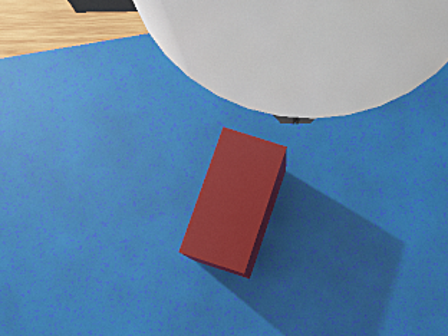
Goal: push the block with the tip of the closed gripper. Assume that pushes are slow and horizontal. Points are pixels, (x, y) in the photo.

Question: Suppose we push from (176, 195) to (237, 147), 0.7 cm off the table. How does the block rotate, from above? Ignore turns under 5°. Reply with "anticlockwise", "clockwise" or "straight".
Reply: clockwise
